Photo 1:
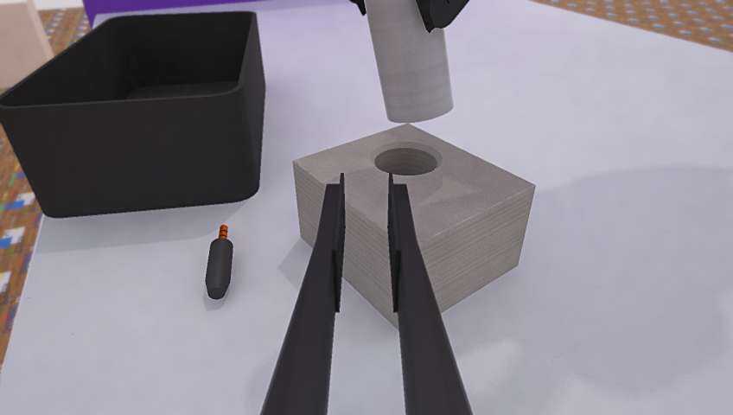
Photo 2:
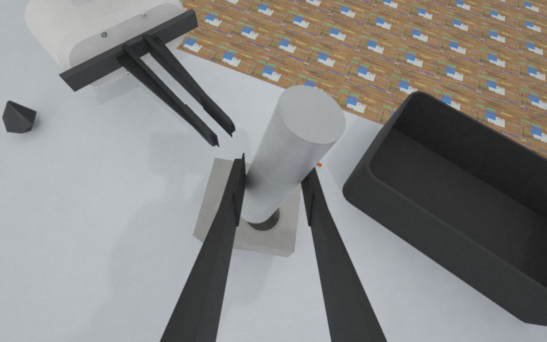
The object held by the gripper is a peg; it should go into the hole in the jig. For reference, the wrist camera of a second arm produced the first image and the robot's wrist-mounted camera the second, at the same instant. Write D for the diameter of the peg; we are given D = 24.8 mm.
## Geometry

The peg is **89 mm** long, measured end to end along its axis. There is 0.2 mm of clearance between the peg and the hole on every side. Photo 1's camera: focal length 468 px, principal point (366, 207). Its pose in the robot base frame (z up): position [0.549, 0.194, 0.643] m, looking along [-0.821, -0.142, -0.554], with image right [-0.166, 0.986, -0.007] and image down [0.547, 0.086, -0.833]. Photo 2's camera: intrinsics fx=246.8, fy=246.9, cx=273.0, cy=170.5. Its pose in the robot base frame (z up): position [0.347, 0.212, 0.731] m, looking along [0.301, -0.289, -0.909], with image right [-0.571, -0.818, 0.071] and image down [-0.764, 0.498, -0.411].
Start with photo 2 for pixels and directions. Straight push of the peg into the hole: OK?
No. Swing the peg's top 12° left and 4° down in the image, pivoting on its tip. Shift the peg 5.6 mm right. Then guide it straight in.
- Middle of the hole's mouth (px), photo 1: (405, 157)
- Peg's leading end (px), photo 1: (420, 110)
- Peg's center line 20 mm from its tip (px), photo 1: (411, 55)
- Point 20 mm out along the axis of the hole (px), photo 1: (408, 110)
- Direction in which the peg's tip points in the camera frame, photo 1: [0.21, 0.86, 0.46]
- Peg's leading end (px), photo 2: (255, 204)
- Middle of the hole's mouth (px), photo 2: (262, 212)
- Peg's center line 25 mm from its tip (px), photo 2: (264, 188)
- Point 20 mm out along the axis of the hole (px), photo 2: (263, 204)
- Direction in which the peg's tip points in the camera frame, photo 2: [-0.28, 0.46, 0.84]
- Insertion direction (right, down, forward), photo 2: [-0.07, 0.41, 0.91]
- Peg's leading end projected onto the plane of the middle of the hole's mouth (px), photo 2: (254, 212)
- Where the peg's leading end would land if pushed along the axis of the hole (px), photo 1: (417, 162)
